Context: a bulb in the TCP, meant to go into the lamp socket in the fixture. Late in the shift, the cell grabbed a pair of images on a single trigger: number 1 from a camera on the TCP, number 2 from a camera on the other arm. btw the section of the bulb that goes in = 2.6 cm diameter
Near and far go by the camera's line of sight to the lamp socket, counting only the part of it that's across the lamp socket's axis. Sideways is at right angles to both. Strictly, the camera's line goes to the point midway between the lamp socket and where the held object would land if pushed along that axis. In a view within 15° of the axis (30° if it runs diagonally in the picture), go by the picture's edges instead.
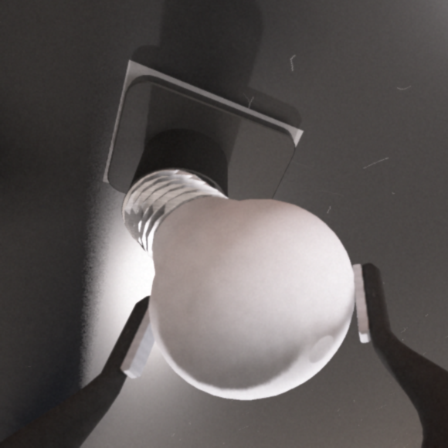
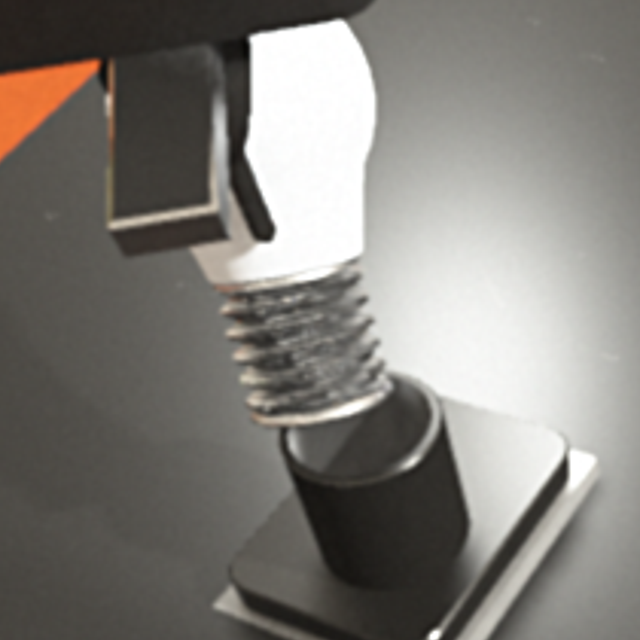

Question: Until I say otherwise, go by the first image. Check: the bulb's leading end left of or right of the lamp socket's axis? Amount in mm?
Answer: Left, 3.3 mm
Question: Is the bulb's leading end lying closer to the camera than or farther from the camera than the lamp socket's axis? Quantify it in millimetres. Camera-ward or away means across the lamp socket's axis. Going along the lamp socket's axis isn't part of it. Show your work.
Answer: The first image: leading end at (168, 206), lamp socket at (179, 207)
The second image: leading end at (323, 407), lamp socket at (360, 423)
Let g be the gap along the axis, d the offset away from the first image's camera, and s the offset to the right in the first image
s ≈ -3.3 mm
In the first image it looks 0.1 mm out along the axis: 0.59 g + 0.81 d + 0.02 s = 0.1
In the second image it looks 4.8 mm out along the axis: 0.74 g - 0.44 d + 0.51 s = 4.8
Solving: g = 6.2 mm, d = -4.3 mm
Answer: Closer, 4.3 mm
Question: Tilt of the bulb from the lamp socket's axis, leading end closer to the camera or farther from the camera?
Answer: Farther
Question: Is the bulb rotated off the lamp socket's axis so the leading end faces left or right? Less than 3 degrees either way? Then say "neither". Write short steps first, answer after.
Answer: Leading end at (168, 206)
50 mm back along its center line: (253, 285)
If it were straight, that would be at (138, 346)
The difference has a component of 101.2 px right
At about 5.05 px/mm, that's 101.2 / 5.05 = 20.0 mm
Its back end leans asin(20.0 / 50) = 24° that way, so its leading end points left
Answer: Left
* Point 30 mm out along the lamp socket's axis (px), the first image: (169, 271)
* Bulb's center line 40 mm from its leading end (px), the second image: (264, 183)
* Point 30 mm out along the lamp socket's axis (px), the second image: (319, 296)
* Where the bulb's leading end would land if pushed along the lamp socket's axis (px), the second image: (331, 431)
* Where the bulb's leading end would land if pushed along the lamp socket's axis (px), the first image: (170, 195)
